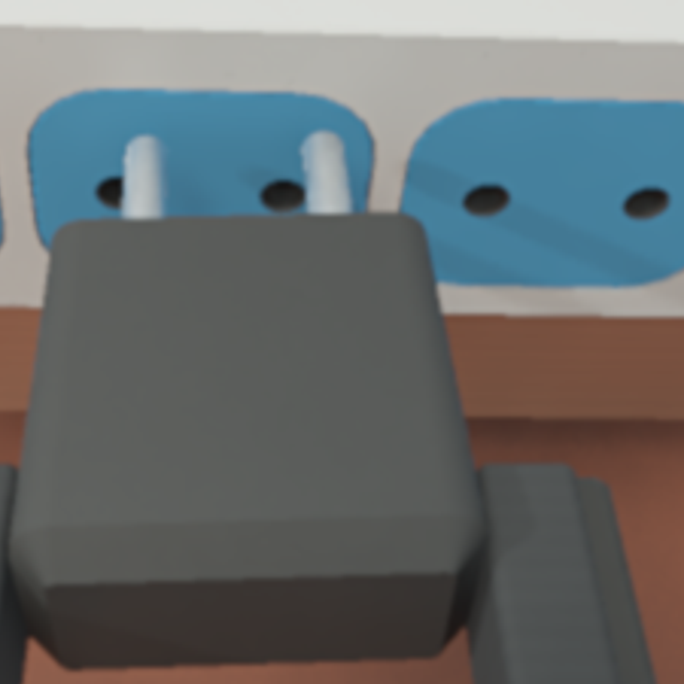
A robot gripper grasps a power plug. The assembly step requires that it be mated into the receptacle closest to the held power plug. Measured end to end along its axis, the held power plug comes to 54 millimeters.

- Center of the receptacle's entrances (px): [201, 194]
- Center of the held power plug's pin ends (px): [235, 146]
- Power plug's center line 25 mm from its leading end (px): [241, 321]
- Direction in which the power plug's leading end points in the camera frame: [-0.03, -0.65, 0.76]
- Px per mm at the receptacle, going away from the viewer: 6.1
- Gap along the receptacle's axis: 2.4 mm
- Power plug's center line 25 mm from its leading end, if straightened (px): [236, 327]
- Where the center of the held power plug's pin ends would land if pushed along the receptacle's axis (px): [235, 132]
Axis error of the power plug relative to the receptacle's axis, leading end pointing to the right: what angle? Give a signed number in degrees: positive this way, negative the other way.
-1
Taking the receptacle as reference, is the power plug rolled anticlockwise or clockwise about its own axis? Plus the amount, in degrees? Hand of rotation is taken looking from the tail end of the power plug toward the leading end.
Anticlockwise, 2 degrees
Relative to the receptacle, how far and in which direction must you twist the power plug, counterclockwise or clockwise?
Twist it 2° clockwise.
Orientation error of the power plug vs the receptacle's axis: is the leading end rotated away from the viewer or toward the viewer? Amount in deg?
Away, 2 degrees
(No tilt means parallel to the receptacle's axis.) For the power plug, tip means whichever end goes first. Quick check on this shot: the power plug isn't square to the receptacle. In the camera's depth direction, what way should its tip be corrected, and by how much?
Toward the camera, 2°
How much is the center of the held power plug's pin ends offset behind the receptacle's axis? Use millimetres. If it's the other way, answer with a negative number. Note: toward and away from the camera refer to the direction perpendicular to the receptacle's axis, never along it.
-9.8
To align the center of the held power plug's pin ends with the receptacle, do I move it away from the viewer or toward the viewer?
Away
